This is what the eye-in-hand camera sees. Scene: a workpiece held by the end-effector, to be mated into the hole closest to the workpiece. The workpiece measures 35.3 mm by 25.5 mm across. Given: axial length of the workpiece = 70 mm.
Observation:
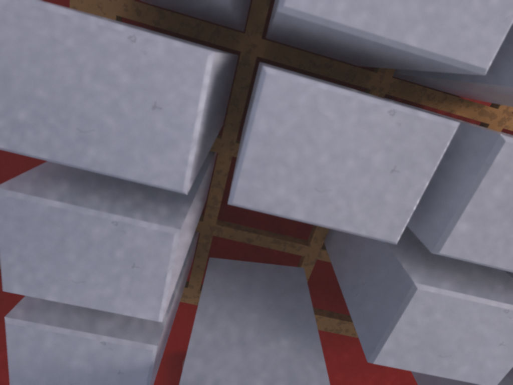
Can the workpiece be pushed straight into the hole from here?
Not yet. Roll the workpiece 7° clockwise, as seen from its back end. Then guide it straight in.

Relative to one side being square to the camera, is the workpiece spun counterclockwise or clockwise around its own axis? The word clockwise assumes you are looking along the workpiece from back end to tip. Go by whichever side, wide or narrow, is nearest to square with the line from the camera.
Clockwise

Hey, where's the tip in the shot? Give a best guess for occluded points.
[252, 288]

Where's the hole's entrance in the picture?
[250, 274]

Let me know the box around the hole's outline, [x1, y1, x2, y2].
[199, 235, 304, 308]

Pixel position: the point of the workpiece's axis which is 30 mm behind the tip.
[251, 356]

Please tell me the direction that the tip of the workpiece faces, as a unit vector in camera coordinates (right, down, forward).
[0.00, -0.40, 0.92]

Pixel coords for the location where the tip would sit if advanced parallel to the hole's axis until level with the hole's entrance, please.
[253, 273]
